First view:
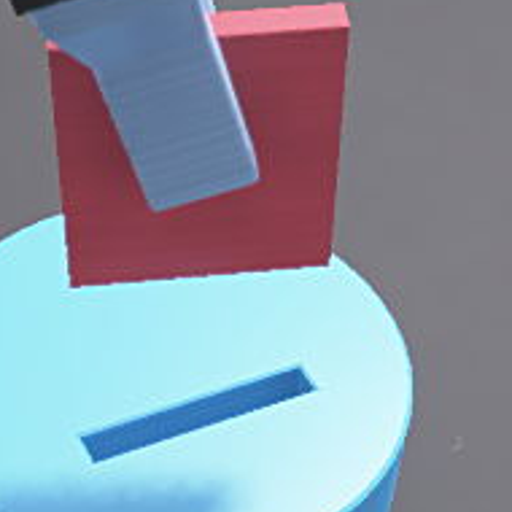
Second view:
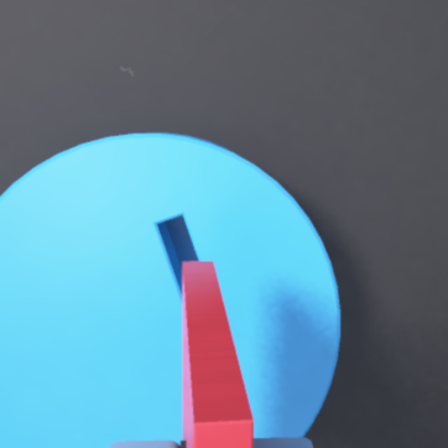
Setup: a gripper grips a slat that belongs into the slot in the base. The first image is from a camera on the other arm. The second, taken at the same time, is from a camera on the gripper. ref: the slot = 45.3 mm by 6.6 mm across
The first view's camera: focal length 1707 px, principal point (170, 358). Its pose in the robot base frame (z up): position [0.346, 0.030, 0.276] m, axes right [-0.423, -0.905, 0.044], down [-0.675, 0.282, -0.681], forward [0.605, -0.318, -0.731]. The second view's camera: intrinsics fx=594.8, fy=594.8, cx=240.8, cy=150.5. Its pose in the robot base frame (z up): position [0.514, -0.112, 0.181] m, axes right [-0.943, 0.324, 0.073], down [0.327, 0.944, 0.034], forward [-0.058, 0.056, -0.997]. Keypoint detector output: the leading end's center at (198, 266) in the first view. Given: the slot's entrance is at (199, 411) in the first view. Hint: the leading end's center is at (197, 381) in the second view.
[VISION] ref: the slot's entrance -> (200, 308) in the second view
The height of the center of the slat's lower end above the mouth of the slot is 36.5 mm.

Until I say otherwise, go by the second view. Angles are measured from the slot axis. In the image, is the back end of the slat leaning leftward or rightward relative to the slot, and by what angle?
Rightward, 3°
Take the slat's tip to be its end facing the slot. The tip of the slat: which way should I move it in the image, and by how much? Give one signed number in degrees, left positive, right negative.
-3°
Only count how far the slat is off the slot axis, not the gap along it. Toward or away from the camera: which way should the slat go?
Toward the camera
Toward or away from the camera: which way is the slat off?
Away from the camera
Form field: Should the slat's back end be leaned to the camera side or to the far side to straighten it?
The back end should be leaned 4° to the camera side.
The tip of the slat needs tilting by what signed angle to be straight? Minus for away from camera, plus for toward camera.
-4°
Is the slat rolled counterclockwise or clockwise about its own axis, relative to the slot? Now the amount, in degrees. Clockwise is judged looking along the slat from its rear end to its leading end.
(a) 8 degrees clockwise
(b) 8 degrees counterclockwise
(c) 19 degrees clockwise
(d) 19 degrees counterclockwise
c
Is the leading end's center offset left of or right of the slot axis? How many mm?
Left, 0.8 mm
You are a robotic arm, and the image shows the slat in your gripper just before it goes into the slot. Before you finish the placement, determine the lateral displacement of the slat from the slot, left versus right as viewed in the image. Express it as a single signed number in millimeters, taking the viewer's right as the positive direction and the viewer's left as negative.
-0.8 mm
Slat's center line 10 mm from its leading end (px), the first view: (198, 225)
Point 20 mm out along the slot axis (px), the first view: (206, 337)
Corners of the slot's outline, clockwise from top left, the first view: (79, 435), (299, 364), (316, 388), (94, 461)
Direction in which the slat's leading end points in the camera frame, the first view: [0.02, 0.64, 0.77]
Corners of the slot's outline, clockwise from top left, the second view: (156, 224), (182, 215), (244, 390), (218, 400)
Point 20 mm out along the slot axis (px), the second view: (201, 337)
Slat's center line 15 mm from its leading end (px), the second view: (201, 428)
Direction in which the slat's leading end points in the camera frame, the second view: [-0.12, -0.10, 0.99]
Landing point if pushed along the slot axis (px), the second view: (197, 317)
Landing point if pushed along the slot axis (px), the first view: (187, 409)
